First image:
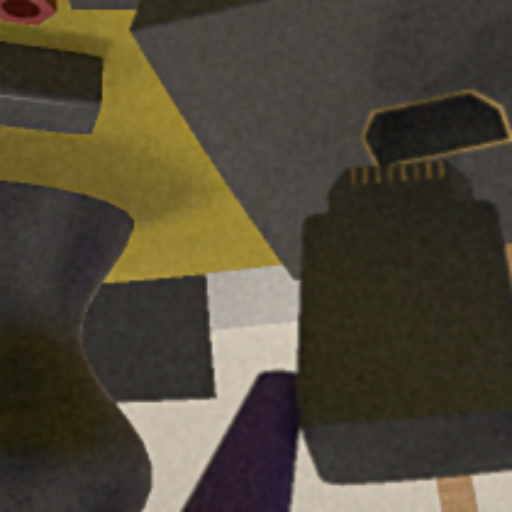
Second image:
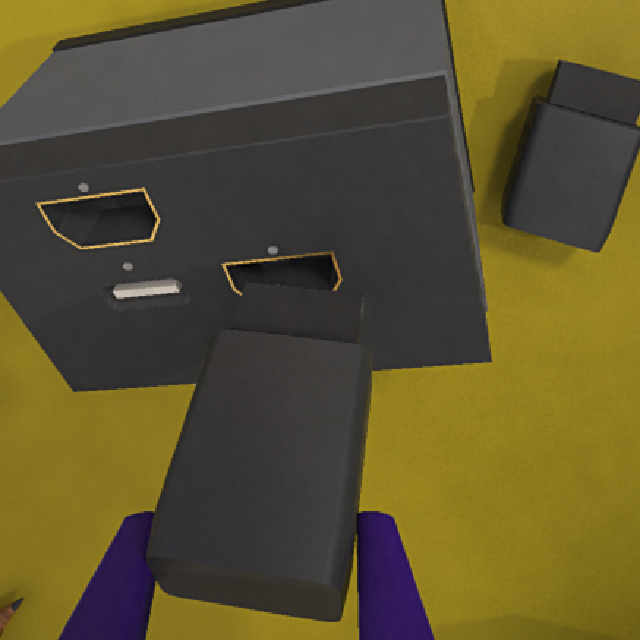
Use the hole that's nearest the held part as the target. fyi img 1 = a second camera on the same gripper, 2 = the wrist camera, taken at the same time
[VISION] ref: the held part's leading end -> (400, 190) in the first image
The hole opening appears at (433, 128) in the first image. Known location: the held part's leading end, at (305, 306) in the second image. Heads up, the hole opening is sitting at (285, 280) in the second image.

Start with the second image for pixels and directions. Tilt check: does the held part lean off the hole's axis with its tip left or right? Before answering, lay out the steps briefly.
Tip at (305, 306)
30 mm back along its center line: (271, 469)
If it were straight, that would be at (280, 462)
The difference has a component of 8.0 px left
At about 6.52 px/mm, that's 8.0 / 6.52 = 1.2 mm
Its back end leans asin(1.2 / 30) = 2° that way, so its tip points right
Final answer: right
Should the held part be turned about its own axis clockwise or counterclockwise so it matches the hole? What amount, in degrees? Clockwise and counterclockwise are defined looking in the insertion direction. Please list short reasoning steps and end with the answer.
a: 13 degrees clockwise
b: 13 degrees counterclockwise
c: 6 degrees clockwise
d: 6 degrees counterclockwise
Across its tip, its midline runs from (249, 300) to (363, 312)
Matched to the hole, that would run from (251, 307) to (361, 304)
So it's rolled about 13° clockwise
Final answer: b
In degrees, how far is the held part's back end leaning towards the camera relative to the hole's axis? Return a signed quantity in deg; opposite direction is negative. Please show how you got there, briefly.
If it were straight, the held part would be seen about 50° from end-on
It's seen about 56° from end-on
Its back end leans 56 - 50 = 6° farther from the camera, so its tip points closer to the camera
Final answer: -6
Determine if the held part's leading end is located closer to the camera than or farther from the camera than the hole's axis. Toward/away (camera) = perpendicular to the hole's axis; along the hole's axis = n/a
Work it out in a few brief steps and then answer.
The second image: tip at (305, 306), hole at (285, 280)
The first image: tip at (400, 190), hole at (433, 128)
Let g be the gap along the axis, d the offset away from the second image's camera, and s the offset to the right in the second image
s ≈ 4.8 mm
In the second image it looks 4.0 mm out along the axis: 0.75 g + 0.66 d - 0.02 s = 4.0
In the first image it looks 9.5 mm out along the axis: 0.72 g - 0.69 d - 0.09 s = 9.5
Solving: g = 9.5 mm, d = -4.5 mm
Final answer: closer
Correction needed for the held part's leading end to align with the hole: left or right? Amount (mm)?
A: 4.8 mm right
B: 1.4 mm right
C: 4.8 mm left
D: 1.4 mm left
C
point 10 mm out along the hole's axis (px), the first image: (434, 175)
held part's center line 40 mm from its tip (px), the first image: (417, 410)
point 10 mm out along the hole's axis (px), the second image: (277, 319)
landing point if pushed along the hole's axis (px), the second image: (311, 269)
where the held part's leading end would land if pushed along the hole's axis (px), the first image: (400, 146)
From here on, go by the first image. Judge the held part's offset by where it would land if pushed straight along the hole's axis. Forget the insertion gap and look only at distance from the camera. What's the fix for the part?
Move it toward the camera.
